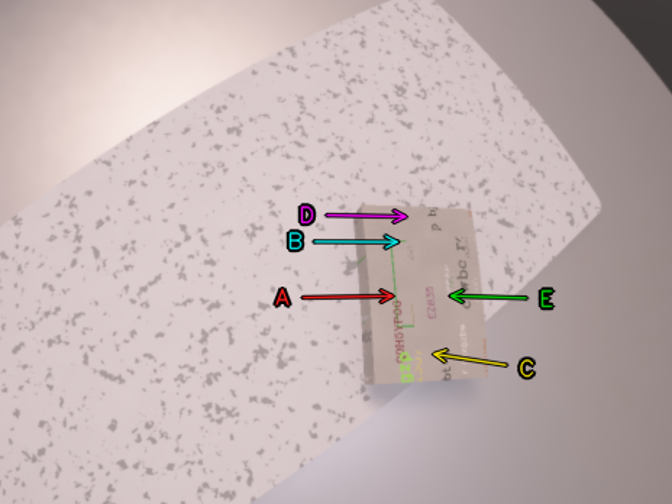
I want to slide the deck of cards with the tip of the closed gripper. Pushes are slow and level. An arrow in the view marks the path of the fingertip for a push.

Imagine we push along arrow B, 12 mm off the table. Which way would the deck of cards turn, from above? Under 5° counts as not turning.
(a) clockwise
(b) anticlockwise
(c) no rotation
a
